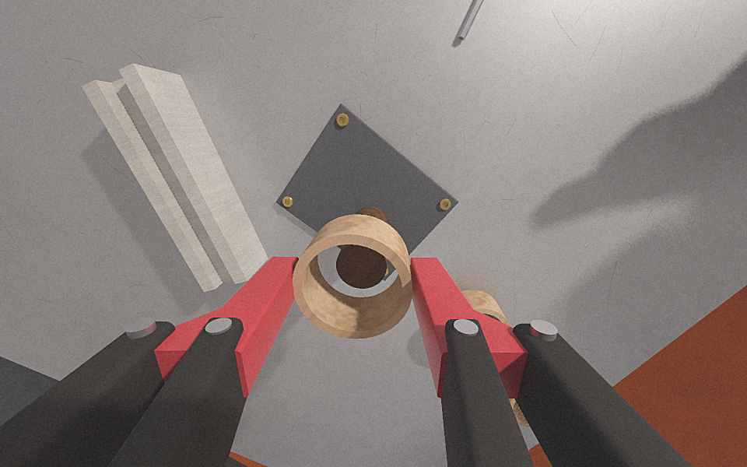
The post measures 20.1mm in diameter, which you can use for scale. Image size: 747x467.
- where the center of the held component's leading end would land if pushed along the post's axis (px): [360, 256]
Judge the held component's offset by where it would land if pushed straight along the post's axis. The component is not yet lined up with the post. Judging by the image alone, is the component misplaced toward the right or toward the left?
Toward the left
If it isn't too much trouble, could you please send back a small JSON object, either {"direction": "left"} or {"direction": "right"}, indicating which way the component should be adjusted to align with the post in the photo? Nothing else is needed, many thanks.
{"direction": "right"}
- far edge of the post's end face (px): [356, 288]
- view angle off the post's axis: 28°
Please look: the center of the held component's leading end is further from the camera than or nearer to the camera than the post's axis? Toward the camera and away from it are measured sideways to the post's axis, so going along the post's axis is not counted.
nearer
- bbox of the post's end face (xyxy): [336, 243, 386, 288]
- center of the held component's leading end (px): [358, 261]
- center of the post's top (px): [361, 266]
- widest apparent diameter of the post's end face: 51 px
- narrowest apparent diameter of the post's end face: 45 px
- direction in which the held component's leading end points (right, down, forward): [0.07, -0.37, 0.93]
